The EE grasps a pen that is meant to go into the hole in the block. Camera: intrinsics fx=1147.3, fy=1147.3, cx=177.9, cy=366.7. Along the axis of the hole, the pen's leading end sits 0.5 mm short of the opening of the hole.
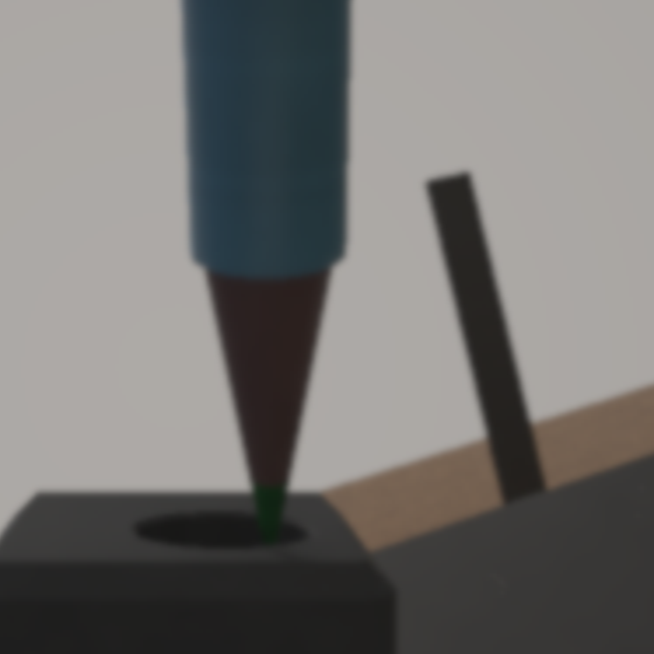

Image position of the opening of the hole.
(223, 528)
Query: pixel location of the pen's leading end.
(270, 541)
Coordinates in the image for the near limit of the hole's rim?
(221, 547)
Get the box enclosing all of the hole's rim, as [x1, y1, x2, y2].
[136, 511, 310, 547]
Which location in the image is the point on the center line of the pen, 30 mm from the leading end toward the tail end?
(267, 148)
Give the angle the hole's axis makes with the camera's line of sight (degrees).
78°
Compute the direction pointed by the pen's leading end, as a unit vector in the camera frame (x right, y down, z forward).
[0.04, 0.92, 0.40]
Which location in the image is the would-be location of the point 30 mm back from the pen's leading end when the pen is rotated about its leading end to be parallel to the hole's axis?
(272, 140)
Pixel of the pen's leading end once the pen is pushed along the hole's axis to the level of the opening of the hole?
(270, 547)
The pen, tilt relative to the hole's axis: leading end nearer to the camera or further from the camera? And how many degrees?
further, 20°
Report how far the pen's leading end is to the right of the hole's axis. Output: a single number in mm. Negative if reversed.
+3.7
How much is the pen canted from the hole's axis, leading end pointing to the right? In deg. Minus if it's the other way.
+1
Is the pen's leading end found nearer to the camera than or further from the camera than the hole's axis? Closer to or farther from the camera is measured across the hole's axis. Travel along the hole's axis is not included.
nearer
